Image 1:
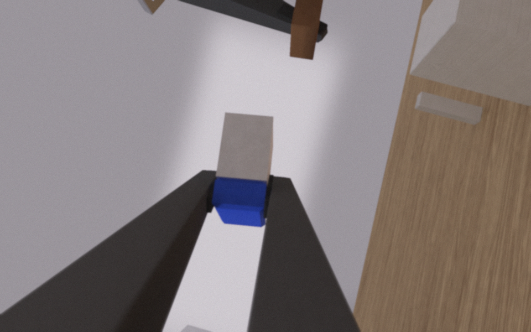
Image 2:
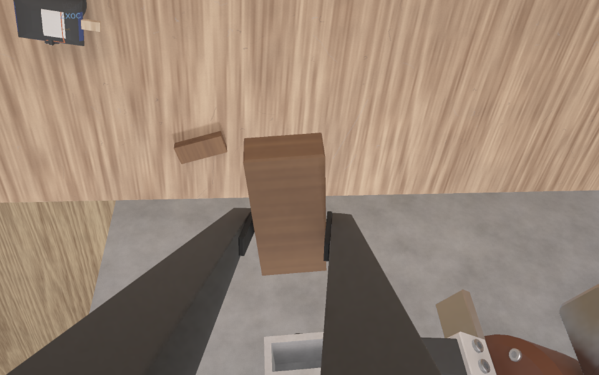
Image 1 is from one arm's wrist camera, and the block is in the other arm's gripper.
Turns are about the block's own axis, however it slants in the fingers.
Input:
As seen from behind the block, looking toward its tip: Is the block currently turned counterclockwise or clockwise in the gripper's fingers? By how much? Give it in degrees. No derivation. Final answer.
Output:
8.8° counterclockwise
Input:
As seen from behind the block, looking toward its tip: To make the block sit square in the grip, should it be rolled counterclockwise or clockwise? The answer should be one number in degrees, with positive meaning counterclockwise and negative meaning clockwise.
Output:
-8.8
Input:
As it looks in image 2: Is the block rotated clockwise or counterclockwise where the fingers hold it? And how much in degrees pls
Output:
8.8° counterclockwise
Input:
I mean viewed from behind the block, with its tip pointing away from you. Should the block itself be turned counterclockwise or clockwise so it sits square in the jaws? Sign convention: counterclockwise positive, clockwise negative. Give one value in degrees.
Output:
-8.8
